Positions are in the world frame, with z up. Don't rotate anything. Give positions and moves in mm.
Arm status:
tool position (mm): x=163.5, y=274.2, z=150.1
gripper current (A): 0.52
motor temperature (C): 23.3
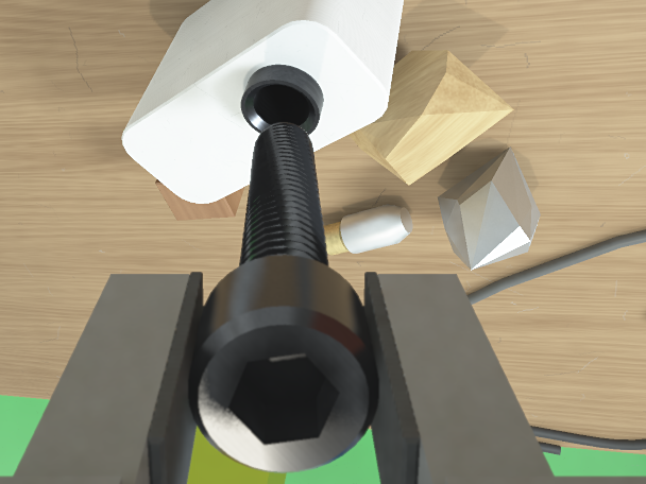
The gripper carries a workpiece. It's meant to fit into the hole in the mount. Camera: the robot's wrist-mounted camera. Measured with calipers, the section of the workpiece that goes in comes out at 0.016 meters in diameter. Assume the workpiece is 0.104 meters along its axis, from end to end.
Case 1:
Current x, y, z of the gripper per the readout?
x=163.5, y=274.2, z=150.1
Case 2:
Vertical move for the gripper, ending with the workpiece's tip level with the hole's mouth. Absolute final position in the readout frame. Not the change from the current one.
x=163.5, y=274.2, z=131.4
